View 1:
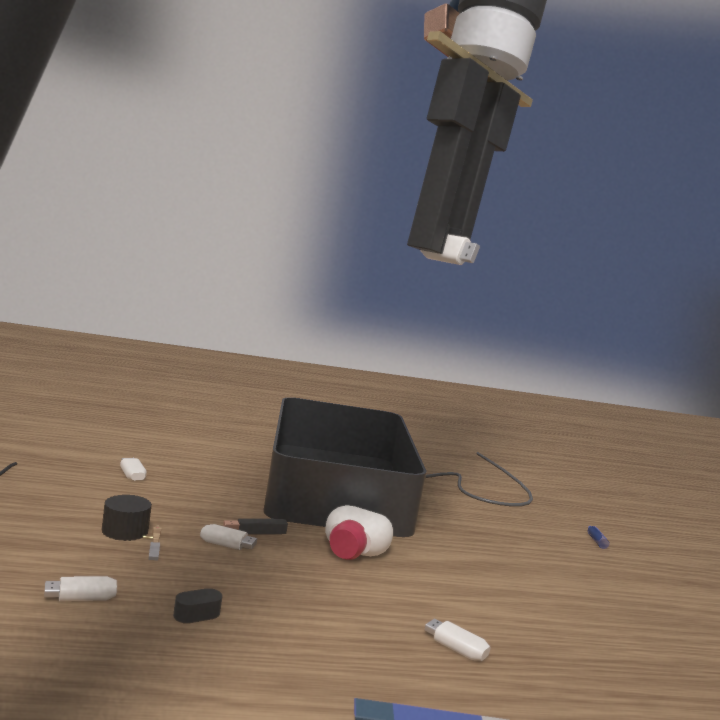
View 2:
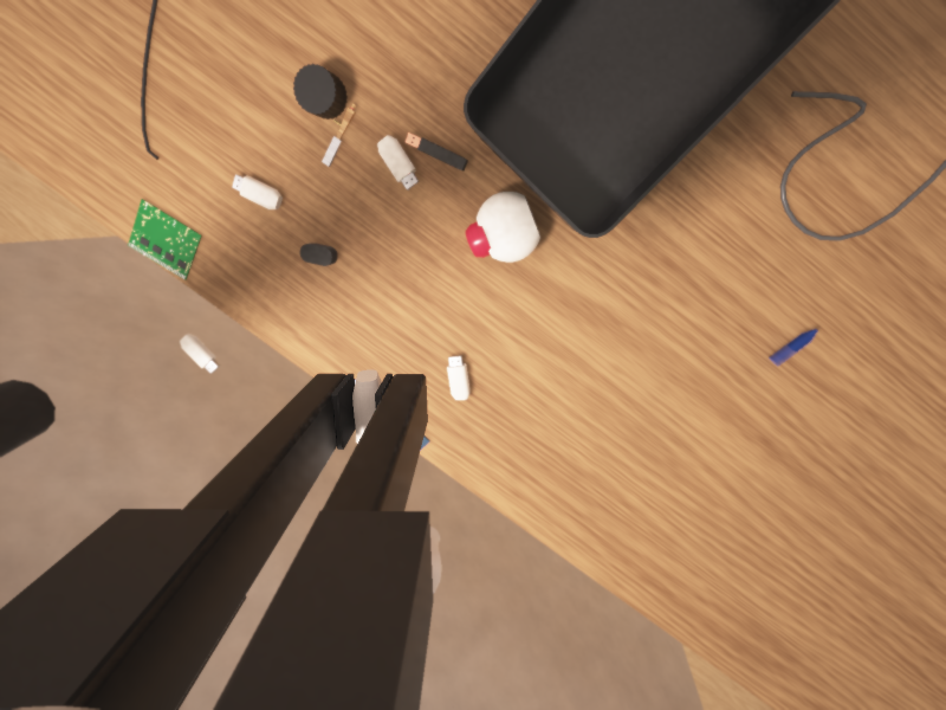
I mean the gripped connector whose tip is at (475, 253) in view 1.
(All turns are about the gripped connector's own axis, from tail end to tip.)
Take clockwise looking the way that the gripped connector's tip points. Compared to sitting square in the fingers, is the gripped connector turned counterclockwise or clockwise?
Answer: Counterclockwise
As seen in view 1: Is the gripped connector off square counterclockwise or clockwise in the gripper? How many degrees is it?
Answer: Clockwise, 11.0°
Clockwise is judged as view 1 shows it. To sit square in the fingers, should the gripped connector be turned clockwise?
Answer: No
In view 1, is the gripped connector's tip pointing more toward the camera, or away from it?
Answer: Toward
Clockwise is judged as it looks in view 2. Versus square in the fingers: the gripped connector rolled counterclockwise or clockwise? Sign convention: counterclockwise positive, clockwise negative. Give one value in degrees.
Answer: 11.0
